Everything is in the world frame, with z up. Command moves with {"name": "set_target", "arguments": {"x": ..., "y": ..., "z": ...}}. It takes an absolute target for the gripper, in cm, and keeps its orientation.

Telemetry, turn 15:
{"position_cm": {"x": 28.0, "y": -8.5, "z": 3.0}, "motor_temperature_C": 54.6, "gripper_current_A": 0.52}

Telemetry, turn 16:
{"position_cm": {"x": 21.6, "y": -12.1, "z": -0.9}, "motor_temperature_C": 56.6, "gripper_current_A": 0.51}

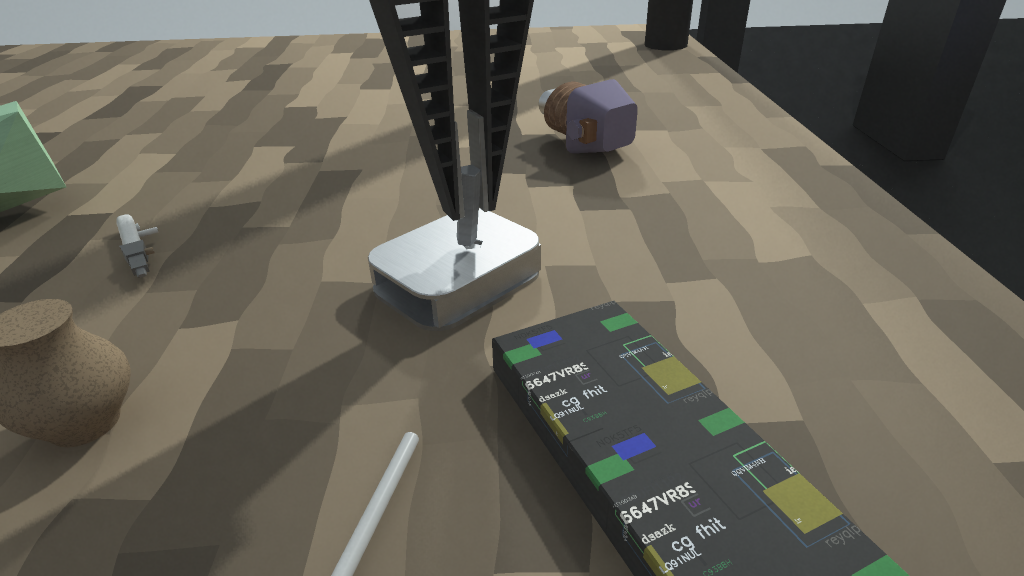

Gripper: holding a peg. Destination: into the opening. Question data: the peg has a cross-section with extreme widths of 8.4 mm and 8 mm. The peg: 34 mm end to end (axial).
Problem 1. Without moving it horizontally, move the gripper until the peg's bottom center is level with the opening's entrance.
{"name": "set_target", "arguments": {"x": 21.6, "y": -12.1, "z": -1.2}}
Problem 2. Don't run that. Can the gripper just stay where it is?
{"name": "set_target", "arguments": {"x": 21.6, "y": -12.1, "z": -0.9}}
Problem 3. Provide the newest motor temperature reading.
56.6 C
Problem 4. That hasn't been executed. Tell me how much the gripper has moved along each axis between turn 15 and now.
{"x": -6.4, "y": -3.6, "z": -3.9}
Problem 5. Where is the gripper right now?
{"x": 21.6, "y": -12.1, "z": -0.9}
